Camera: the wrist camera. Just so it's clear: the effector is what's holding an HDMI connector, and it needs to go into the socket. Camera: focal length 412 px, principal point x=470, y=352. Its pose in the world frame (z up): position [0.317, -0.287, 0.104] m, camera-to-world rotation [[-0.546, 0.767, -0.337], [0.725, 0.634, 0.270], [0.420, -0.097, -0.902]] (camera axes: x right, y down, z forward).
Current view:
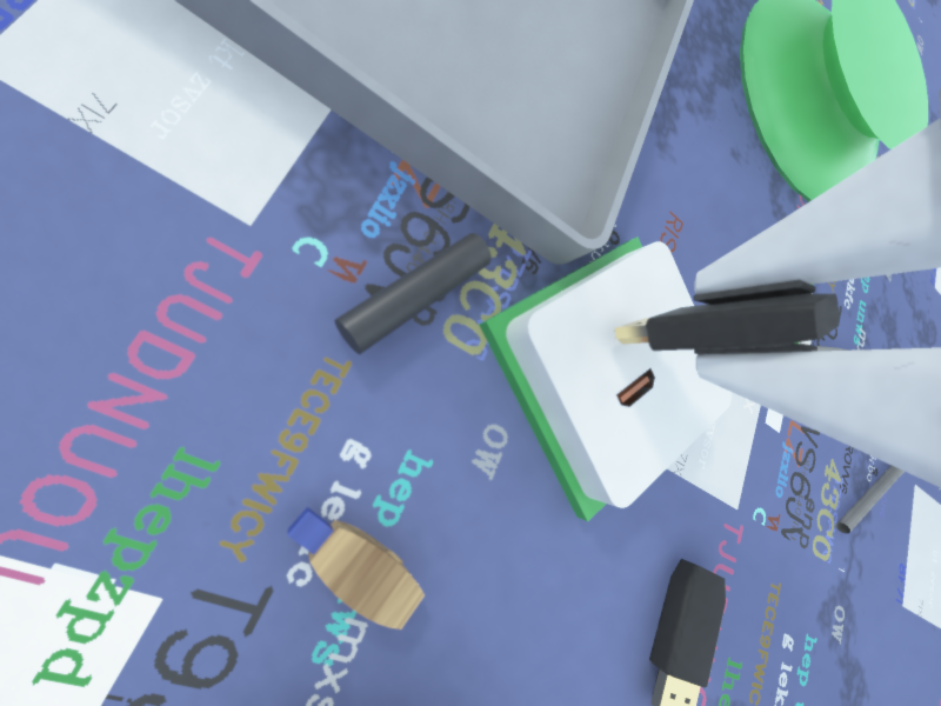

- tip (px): x=631, y=331
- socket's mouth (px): x=637, y=389
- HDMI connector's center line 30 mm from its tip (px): x=771, y=319
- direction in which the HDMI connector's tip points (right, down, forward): [-0.59, 0.03, 0.81]
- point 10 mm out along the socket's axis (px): x=671, y=388
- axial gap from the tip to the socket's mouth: 2.4 mm
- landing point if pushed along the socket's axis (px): x=624, y=332
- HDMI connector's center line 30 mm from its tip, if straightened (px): x=755, y=308
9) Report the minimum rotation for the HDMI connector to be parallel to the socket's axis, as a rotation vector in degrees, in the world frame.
[11, 4, 0]
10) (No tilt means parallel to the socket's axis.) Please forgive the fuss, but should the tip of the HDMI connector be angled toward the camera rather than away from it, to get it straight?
No
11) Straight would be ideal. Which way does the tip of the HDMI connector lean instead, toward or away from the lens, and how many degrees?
Toward the lens, 11°
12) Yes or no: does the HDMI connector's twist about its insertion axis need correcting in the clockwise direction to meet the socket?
No
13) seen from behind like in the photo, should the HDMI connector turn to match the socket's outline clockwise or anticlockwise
anticlockwise
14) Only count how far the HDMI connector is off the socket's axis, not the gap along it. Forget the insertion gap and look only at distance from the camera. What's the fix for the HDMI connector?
Move it away from the camera.
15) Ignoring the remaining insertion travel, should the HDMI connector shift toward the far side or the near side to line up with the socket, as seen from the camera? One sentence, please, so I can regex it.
It should shift toward the far side.
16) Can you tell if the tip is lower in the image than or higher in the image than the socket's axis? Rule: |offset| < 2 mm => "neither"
higher
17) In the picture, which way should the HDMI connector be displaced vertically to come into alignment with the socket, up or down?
Down
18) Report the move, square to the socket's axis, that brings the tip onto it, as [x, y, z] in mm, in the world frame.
[9.2, 11.7, 0.0]
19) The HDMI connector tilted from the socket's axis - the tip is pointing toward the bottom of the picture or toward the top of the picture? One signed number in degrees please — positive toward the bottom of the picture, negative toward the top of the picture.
-4
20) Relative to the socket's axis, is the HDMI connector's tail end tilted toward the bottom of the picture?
yes
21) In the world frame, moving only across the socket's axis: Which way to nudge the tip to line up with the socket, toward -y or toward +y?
+y
